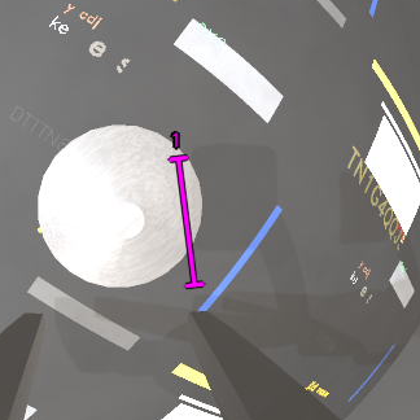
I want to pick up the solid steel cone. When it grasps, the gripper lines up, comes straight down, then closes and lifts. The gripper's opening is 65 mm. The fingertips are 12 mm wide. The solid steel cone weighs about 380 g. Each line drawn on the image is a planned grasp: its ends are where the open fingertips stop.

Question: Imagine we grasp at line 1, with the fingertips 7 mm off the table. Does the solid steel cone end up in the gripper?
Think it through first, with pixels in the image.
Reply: Open fingertips: [178, 158] and [194, 284]
Way in: clear.
The fingers overlap it by 4 mm from their tips.
They meet a corner or a slope.
That's too steep for friction to hold.
Answer: No.
